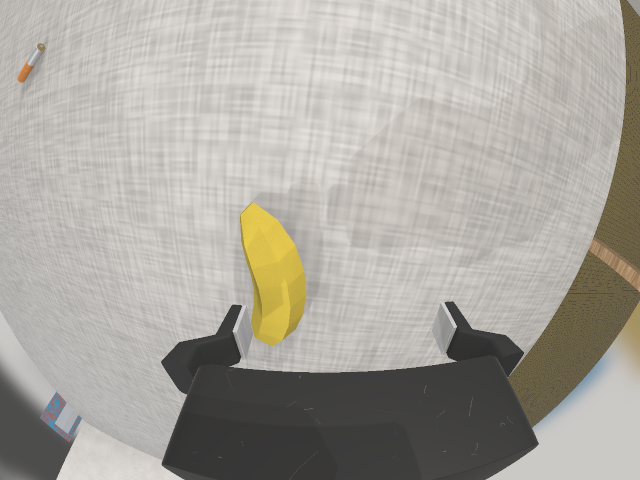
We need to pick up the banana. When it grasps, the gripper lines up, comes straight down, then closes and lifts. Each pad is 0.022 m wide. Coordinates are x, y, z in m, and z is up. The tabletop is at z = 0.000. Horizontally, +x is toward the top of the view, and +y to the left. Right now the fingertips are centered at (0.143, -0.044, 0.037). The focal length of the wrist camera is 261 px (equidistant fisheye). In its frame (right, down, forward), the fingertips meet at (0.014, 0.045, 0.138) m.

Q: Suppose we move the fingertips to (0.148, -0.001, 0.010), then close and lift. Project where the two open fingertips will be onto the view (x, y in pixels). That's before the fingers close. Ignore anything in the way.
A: (199, 282) and (359, 285)

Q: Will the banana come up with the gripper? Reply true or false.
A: true
